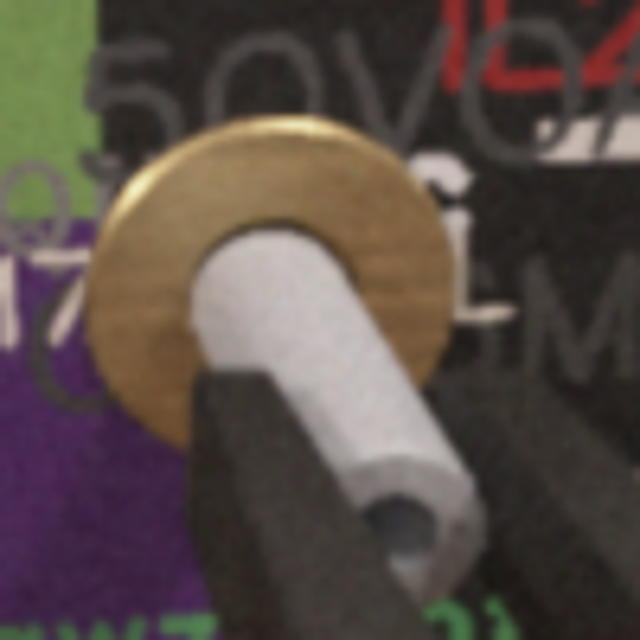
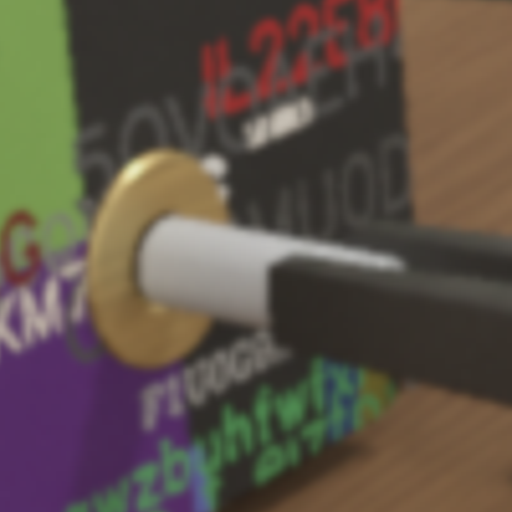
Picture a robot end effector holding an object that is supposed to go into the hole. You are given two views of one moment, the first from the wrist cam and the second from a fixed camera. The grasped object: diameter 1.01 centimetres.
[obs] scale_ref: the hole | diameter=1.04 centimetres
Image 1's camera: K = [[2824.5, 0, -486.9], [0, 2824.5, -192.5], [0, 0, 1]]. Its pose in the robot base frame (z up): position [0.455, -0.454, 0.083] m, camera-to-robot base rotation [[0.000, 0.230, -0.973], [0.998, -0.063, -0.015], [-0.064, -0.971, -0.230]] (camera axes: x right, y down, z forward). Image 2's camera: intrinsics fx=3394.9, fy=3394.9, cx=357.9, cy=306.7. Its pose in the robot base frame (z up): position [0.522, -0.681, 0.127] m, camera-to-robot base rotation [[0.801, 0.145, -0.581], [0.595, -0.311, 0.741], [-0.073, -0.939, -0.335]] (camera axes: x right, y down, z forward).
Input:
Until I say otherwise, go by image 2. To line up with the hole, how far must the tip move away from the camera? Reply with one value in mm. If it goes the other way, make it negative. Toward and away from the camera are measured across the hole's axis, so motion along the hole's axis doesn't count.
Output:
0.8

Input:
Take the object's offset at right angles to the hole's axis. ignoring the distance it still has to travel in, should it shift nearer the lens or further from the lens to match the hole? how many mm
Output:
further from the lens, 0.8 mm
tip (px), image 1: (268, 304)
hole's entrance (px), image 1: (273, 299)
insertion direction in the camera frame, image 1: [0.00, -0.23, 0.97]
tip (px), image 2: (169, 262)
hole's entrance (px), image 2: (163, 261)
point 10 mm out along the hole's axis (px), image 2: (232, 273)
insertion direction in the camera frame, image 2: [-0.80, -0.15, 0.58]
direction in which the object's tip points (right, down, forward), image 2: [-0.78, -0.16, 0.61]
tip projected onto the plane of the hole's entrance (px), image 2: (159, 260)
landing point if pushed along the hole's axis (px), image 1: (262, 294)
